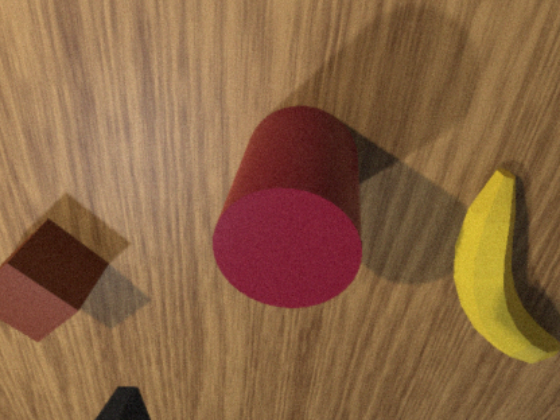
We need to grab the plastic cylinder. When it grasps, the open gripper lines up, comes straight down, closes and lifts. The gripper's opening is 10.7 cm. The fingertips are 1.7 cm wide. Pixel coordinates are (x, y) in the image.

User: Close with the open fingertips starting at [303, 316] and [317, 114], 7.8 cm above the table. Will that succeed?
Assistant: Yes.
